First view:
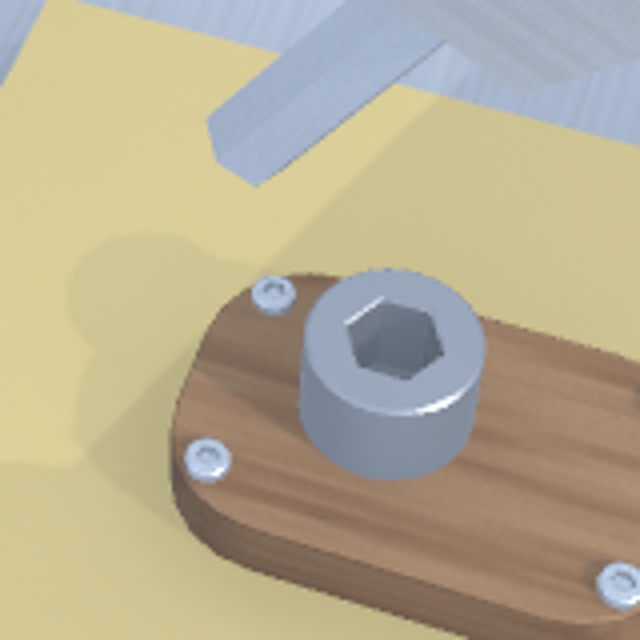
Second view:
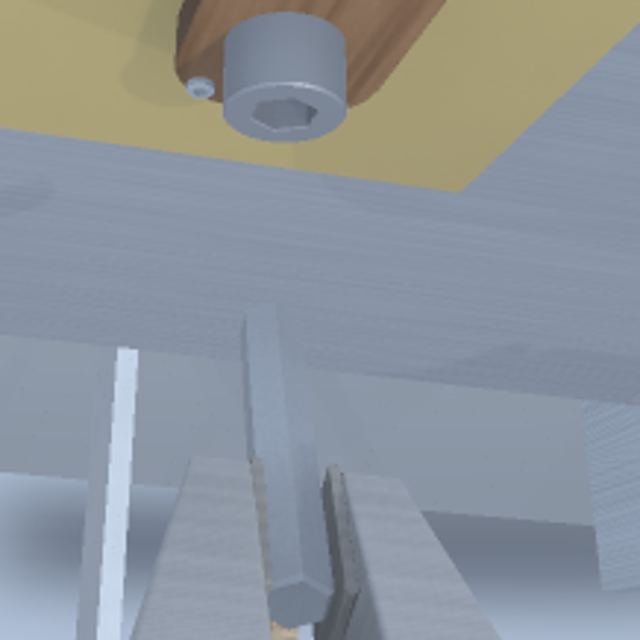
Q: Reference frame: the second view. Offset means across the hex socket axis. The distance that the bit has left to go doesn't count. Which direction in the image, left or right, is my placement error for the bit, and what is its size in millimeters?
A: Left, 2.0 mm

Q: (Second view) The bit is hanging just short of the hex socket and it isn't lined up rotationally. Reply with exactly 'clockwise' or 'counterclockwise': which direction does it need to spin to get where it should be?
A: clockwise

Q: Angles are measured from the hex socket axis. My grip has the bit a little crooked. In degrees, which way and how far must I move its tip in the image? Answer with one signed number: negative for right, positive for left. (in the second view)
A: -4.0°

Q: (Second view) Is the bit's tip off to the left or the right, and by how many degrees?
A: The left, 4.0°

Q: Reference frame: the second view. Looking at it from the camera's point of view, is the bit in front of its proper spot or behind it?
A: behind

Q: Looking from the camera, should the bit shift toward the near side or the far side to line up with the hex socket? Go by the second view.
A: Near side

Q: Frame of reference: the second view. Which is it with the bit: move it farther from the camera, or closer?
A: Move it closer to the camera, 16.1 mm.

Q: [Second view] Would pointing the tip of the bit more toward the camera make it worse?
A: No

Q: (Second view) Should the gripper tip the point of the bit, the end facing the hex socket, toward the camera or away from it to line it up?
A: Toward the camera

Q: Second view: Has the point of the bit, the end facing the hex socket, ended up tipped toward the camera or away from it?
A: Away from it
